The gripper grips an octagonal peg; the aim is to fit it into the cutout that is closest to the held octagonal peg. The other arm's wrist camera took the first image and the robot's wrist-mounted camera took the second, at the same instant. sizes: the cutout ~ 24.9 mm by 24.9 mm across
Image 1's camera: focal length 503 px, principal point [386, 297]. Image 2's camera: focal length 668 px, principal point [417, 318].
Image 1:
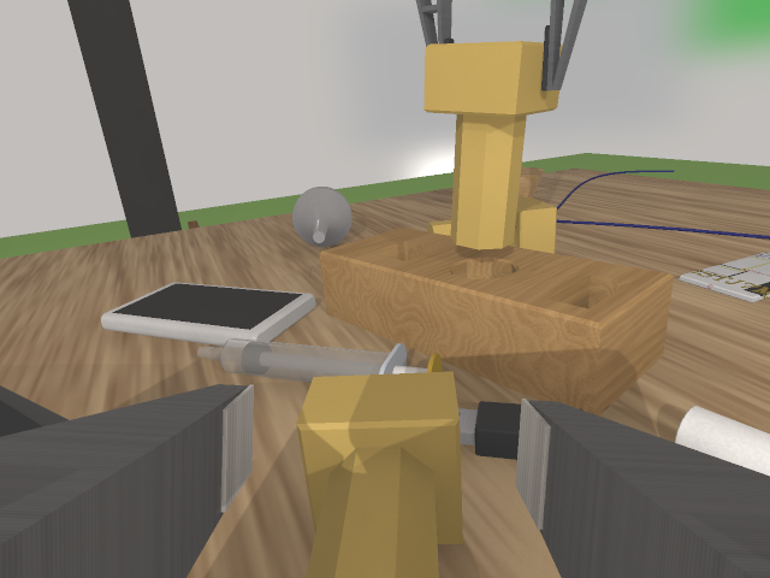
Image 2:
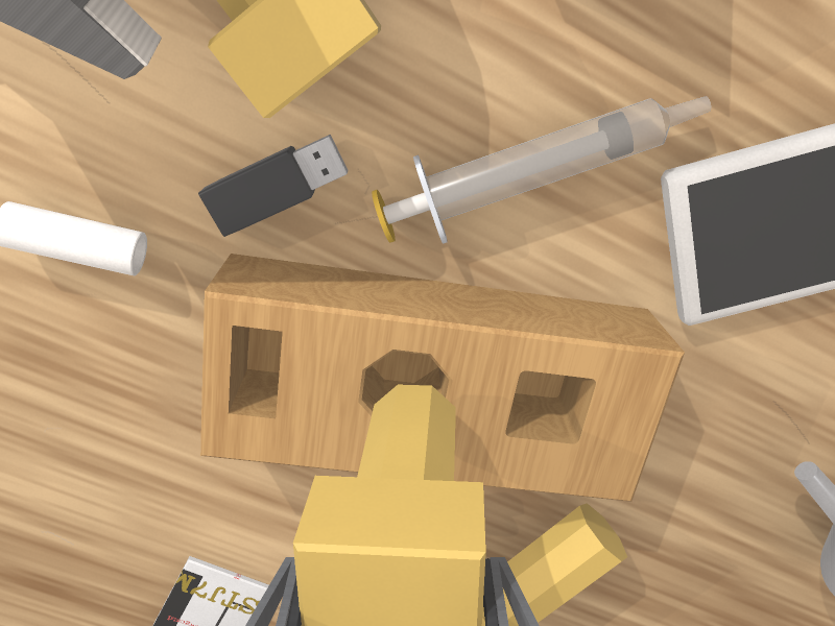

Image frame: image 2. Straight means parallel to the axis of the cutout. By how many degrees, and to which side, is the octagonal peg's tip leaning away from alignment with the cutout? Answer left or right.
5 degrees, right

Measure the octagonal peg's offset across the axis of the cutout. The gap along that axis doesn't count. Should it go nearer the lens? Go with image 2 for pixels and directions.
Yes

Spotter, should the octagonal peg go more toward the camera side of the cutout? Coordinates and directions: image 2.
Yes

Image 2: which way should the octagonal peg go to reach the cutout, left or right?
left

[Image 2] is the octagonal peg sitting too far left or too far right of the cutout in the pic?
too far right
